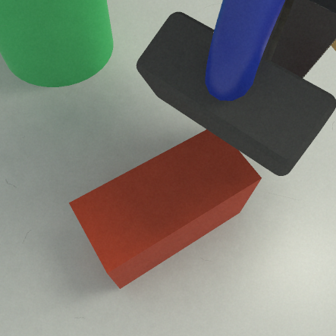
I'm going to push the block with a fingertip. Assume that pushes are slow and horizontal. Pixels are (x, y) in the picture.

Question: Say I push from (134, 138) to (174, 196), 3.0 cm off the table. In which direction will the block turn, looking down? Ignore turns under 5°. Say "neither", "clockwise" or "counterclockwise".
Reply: clockwise
